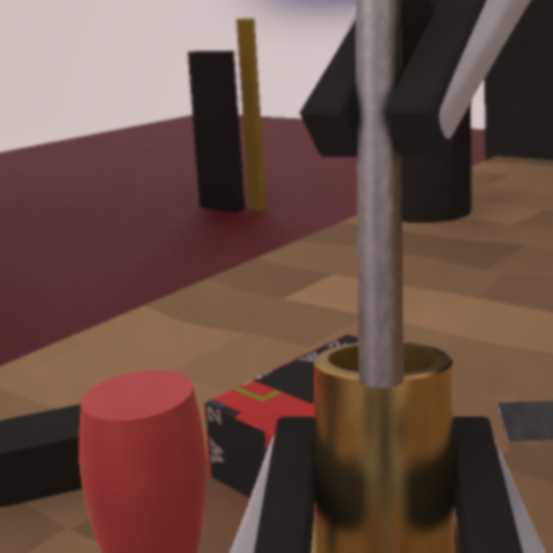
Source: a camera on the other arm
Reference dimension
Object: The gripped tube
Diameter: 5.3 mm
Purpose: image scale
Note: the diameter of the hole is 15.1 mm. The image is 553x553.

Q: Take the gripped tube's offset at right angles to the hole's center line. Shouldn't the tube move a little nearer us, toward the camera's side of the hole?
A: No
